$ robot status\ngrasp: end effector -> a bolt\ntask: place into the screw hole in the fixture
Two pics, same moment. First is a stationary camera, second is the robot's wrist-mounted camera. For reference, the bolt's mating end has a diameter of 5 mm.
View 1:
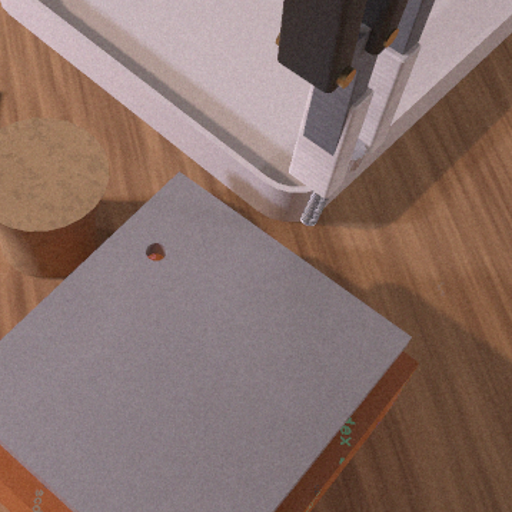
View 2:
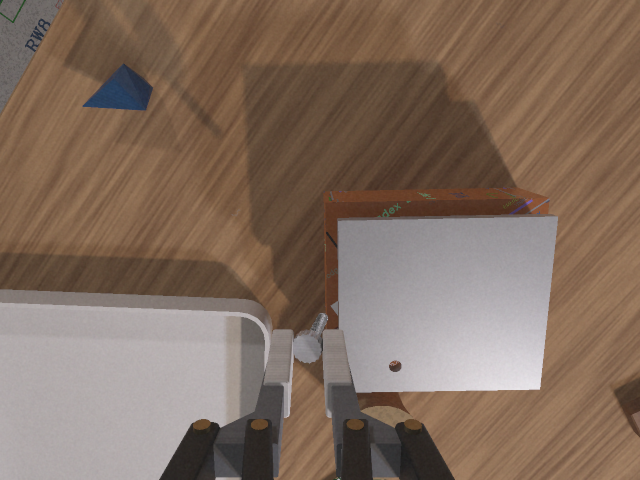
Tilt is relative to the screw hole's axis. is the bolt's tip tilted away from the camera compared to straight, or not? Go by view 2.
yes

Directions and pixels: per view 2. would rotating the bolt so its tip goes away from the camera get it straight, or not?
no

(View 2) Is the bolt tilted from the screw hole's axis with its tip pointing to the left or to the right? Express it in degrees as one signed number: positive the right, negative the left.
12

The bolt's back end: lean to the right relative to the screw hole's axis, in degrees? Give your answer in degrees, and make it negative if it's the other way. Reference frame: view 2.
-12

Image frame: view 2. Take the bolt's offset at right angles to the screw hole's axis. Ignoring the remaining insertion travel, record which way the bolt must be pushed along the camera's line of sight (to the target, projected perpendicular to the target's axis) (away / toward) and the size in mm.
Away, 35.1 mm

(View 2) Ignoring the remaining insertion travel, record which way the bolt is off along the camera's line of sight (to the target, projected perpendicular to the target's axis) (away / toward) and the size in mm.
Toward, 35.1 mm
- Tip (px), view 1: [308, 220]
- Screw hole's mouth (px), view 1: [156, 252]
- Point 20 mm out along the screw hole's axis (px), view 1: [157, 215]
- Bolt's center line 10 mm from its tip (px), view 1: [319, 197]
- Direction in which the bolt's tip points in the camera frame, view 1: [-0.18, 0.64, 0.74]
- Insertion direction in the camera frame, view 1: [-0.02, 0.53, 0.85]
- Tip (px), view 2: [322, 317]
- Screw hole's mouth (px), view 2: [395, 366]
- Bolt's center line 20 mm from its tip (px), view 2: [313, 336]
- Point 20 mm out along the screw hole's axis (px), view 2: [403, 390]
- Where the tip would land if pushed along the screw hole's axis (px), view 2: [322, 311]
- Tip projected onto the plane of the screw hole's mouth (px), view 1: [304, 233]

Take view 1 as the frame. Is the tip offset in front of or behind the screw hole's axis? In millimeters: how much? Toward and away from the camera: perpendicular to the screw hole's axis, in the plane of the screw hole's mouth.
15.2 mm behind

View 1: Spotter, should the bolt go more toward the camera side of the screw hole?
Yes

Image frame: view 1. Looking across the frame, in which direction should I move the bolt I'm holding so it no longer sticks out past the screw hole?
To the left.

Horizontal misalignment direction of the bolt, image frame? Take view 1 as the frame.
right

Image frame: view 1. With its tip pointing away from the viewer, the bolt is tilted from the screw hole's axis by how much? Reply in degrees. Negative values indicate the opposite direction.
-10
